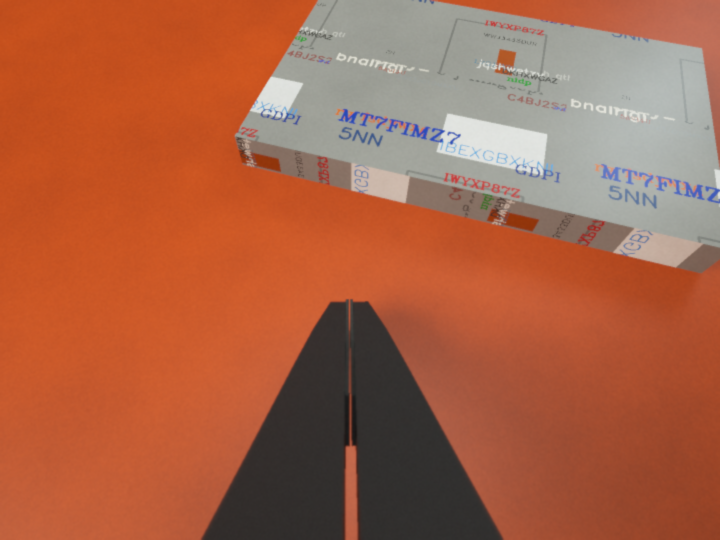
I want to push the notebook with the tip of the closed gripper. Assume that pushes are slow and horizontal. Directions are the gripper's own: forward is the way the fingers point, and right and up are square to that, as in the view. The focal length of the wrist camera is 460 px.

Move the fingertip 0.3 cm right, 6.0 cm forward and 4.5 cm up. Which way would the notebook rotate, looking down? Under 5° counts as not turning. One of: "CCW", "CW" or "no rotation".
CW
